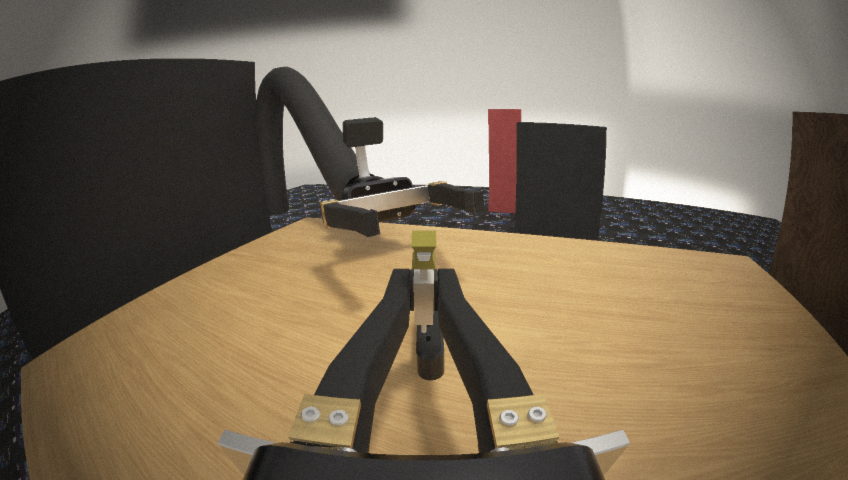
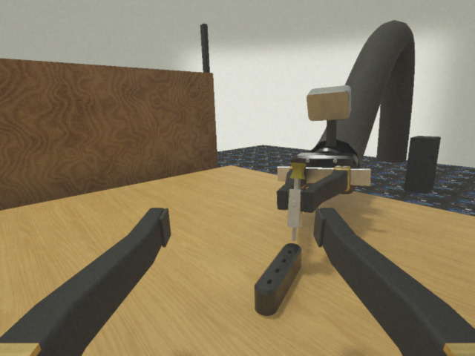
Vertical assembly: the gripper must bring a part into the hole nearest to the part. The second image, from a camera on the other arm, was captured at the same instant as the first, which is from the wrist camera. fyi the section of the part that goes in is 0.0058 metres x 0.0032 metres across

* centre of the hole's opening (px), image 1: [428, 338]
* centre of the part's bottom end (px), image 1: [423, 329]
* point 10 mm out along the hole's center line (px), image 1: [427, 326]
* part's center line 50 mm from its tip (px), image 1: [423, 271]
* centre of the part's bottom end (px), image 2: [293, 240]
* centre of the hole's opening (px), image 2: [290, 251]
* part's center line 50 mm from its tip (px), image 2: [297, 186]
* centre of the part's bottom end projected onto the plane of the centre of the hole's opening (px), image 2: [293, 250]
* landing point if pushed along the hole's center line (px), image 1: [424, 341]

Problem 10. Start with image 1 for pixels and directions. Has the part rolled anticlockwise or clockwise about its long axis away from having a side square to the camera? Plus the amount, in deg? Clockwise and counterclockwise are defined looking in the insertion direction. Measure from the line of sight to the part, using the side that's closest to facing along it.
Unclear from this view: somewhere between 33° clockwise and 10° anticlockwise. I'd look again from closer, or from another side.

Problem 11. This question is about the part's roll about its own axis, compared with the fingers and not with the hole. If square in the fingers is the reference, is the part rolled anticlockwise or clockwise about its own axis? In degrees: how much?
Unclear from this view: probably between 13° clockwise and 31° anticlockwise. A closer look or another angle would help.

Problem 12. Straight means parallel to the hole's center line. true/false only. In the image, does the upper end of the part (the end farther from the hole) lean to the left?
false

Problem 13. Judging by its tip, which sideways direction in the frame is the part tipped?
Left

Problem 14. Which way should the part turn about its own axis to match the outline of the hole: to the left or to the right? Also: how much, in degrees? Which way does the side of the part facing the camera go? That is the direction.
Hard to tell from this view: somewhere between 9° left and 35° right. I'd look again from closer, or from another side.

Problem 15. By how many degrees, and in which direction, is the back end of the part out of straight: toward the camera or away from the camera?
17°, toward the camera

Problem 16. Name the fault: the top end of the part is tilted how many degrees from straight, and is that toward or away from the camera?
17 degrees toward the camera

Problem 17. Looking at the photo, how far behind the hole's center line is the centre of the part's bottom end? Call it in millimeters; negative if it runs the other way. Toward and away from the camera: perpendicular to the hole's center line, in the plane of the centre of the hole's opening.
-3.3

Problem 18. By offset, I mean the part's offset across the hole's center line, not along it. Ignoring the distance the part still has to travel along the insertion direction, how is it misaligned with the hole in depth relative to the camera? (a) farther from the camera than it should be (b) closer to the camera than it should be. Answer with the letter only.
b
